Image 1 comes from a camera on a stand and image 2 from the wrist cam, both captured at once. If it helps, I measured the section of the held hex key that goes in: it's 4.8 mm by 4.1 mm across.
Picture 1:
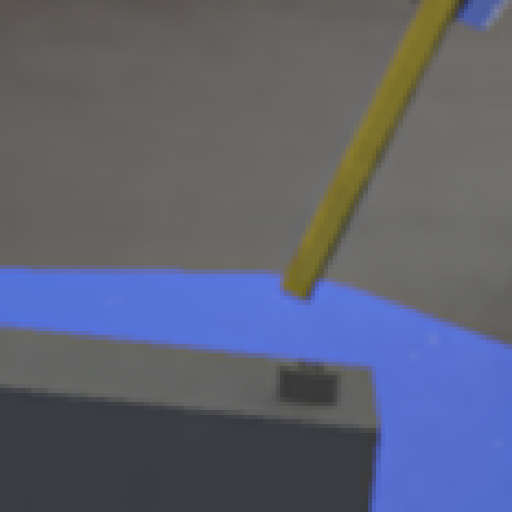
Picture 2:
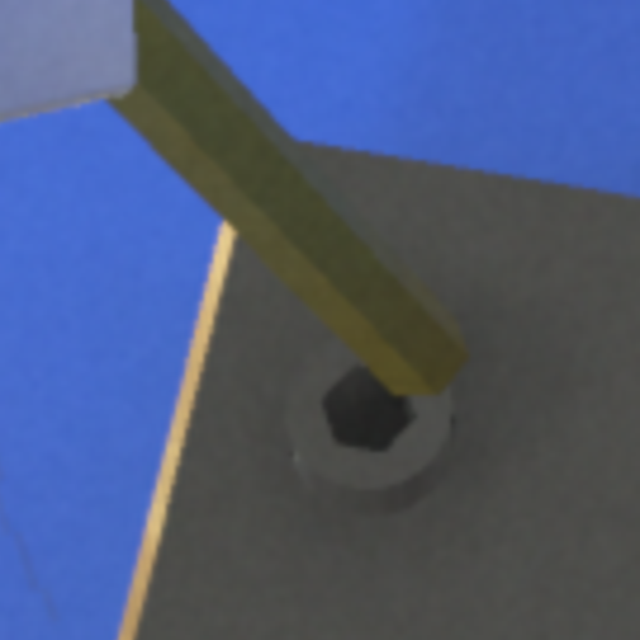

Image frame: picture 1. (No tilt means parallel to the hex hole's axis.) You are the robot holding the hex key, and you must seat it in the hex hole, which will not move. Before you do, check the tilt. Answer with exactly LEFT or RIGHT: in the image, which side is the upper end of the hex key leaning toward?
RIGHT
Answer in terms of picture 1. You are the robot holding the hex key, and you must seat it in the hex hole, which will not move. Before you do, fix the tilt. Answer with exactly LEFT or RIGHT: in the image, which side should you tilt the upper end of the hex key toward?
LEFT
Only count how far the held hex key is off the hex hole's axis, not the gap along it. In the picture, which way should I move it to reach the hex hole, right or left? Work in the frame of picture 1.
right
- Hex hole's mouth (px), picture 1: (310, 366)
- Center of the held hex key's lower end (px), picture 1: (293, 296)
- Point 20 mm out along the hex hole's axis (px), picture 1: (328, 219)
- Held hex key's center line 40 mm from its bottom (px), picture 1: (427, 29)
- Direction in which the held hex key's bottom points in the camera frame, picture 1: [-0.44, 0.87, 0.21]
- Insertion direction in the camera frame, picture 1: [-0.11, 0.97, 0.21]
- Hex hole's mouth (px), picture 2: (368, 408)
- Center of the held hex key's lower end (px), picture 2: (427, 358)
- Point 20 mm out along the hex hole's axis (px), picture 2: (343, 264)
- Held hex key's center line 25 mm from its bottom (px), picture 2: (209, 127)
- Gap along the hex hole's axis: 9 mm
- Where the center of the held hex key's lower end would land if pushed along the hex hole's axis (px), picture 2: (434, 420)
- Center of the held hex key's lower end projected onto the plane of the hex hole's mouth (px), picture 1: (285, 363)
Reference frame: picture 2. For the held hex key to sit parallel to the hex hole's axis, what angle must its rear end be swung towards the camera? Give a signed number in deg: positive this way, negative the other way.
7.5
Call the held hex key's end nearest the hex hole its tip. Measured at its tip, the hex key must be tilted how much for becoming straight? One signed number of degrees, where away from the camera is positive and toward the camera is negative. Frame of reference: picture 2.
+7.5°
